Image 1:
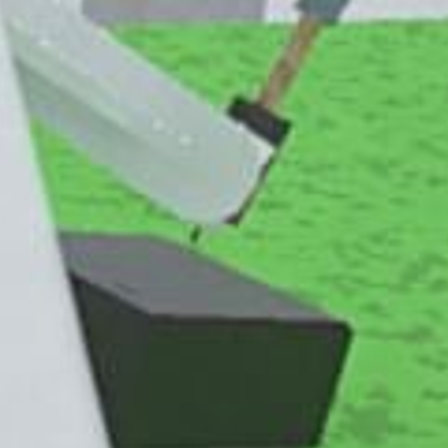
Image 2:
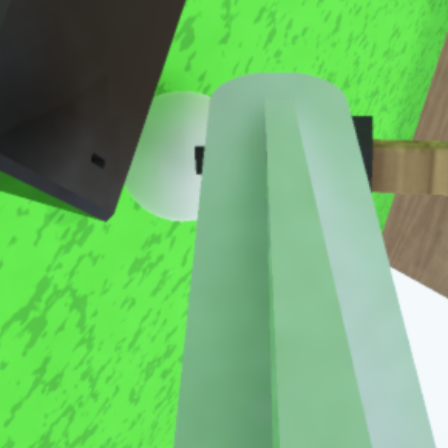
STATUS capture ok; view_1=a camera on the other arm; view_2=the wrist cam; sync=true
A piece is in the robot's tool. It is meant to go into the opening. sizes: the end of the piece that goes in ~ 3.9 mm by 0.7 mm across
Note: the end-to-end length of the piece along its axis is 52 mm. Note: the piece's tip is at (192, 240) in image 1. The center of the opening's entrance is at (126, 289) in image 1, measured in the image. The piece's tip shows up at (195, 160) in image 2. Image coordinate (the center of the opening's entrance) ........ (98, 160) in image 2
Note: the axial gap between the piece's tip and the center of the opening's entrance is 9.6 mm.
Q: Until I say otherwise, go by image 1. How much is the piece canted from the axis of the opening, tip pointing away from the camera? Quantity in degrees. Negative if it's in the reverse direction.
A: -8
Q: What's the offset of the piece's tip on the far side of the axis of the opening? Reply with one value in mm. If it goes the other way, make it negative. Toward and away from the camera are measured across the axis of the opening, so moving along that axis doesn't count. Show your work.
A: Image 1: tip at (192, 240), opening at (126, 289)
Image 2: tip at (195, 160), opening at (98, 160)
Let g be the gap along the axis, d the offset away from image 1's camera, and s the offset to the right in image 1
s ≈ 6.9 mm
In image 1 it looks 9.3 mm out along the axis: 0.98 g + 0.22 d = 9.3
In image 2 it looks -3.2 mm across the axis (down is positive): -0.85 d - 0.53 s = -3.2
Solving: g = 9.6 mm, d = -0.5 mm
=> -0.5
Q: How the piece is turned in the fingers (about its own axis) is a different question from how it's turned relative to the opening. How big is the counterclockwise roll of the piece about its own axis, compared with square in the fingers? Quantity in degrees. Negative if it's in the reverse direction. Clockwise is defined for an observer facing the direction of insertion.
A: -3
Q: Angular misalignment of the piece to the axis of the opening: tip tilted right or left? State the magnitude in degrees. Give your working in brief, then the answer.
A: Tip at (192, 240)
30 mm back along its center line: (293, 53)
If it were straight, that would be at (251, 38)
The difference has a component of 45.7 px right
At about 7.4 px/mm, that's 45.7 / 7.4 = 6.2 mm
Its back end leans asin(6.2 / 30) = 12° that way, so its tip points left
=> Left, 12 degrees
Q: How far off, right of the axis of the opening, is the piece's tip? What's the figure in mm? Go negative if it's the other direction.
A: 6.9
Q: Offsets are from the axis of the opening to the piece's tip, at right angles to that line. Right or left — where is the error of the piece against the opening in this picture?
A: Right
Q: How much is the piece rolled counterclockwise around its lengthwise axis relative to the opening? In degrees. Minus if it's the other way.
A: -49
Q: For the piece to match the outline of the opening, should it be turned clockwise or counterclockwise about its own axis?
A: Counterclockwise
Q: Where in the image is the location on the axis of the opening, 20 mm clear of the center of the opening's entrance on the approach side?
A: (164, 157)
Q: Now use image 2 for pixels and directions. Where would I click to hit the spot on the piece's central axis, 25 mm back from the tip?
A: (403, 166)
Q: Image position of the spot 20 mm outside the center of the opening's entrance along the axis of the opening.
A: (257, 204)
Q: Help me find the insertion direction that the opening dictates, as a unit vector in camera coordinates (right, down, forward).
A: [-0.93, -0.25, 0.26]
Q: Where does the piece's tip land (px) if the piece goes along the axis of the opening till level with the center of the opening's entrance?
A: (125, 141)
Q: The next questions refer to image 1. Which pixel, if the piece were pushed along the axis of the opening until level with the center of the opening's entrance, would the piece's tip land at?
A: (173, 304)
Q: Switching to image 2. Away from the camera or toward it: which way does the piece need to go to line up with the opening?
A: toward
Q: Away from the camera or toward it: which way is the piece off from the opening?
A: away
